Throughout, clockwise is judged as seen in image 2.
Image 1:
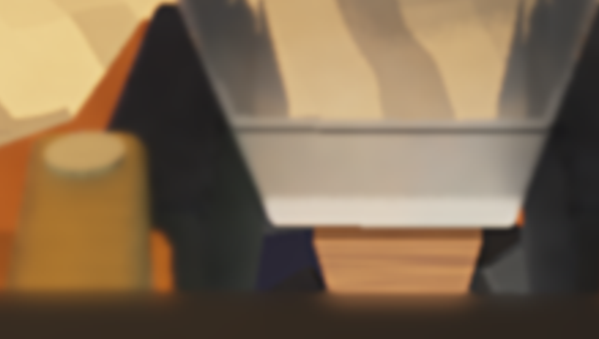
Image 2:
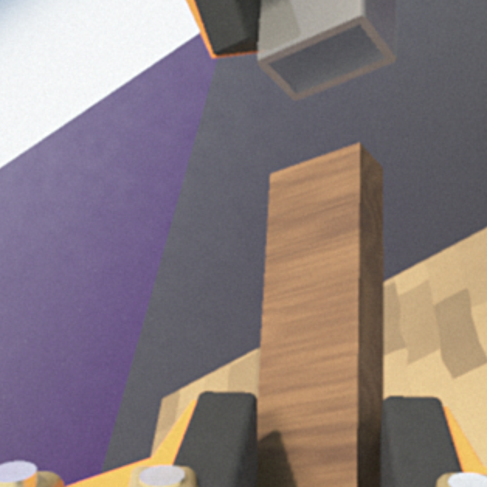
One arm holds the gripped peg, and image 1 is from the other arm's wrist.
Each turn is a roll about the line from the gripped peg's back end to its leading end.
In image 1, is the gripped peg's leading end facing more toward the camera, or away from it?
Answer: toward
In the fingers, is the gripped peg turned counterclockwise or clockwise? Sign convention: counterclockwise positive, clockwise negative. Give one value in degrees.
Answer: 31.9
